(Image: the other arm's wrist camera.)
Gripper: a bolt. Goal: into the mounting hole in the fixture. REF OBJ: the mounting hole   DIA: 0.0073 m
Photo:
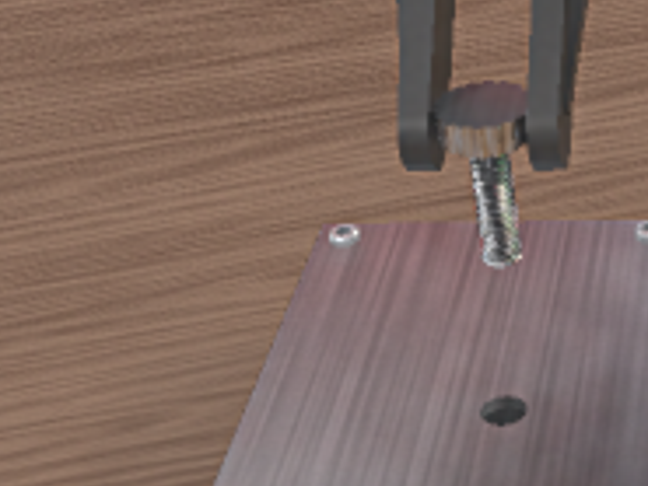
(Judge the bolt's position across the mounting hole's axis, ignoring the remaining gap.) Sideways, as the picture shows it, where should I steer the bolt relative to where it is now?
Further left
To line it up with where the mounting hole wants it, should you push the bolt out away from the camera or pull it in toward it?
Pull in
